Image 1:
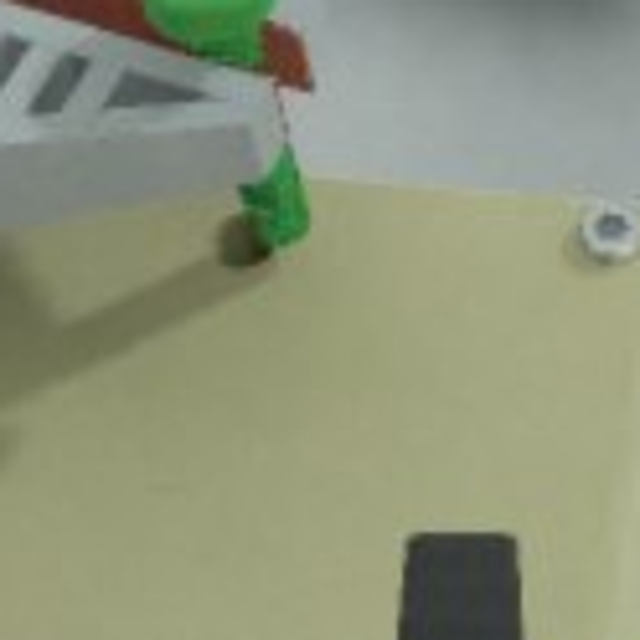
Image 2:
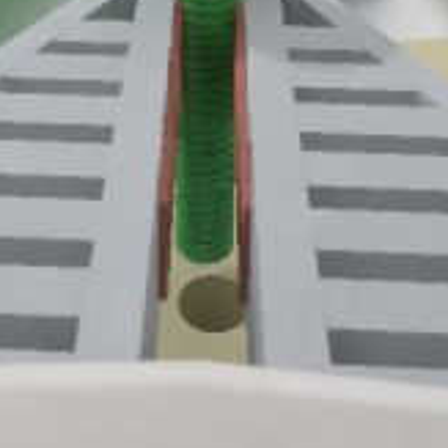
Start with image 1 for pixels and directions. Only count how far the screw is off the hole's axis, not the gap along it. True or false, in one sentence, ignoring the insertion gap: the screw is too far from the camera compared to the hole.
False, it is not too far from the camera.
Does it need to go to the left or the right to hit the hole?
left
